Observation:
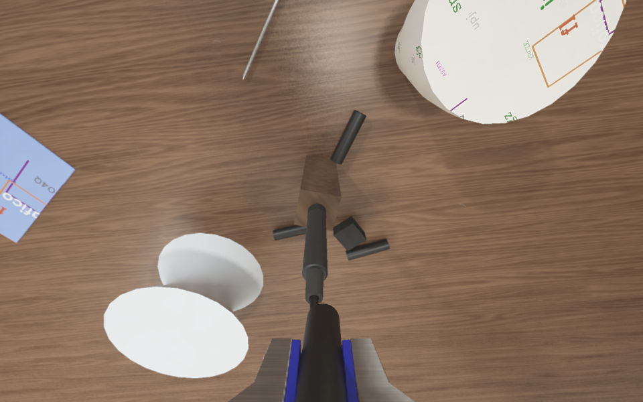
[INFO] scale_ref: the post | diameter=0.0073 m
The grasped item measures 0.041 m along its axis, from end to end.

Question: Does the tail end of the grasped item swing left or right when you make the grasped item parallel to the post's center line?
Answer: right
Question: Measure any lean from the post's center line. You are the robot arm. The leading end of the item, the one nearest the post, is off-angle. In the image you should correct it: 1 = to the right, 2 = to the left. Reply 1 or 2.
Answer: 2
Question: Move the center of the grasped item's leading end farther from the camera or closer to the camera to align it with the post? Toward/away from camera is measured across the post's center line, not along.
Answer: farther
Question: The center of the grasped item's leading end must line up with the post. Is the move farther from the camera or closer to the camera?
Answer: farther
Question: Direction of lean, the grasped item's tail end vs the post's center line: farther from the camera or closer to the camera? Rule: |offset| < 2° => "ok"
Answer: closer
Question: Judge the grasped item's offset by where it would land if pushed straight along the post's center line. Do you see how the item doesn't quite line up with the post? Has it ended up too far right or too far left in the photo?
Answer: It's ended up too far right.
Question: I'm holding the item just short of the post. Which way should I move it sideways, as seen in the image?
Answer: Left.
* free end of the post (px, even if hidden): (313, 317)
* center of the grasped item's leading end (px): (323, 318)
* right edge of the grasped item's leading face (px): (339, 319)
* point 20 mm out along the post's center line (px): (311, 381)
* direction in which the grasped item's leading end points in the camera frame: [0.02, -0.09, 1.00]
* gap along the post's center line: 5.2 mm
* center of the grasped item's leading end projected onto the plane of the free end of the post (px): (323, 305)
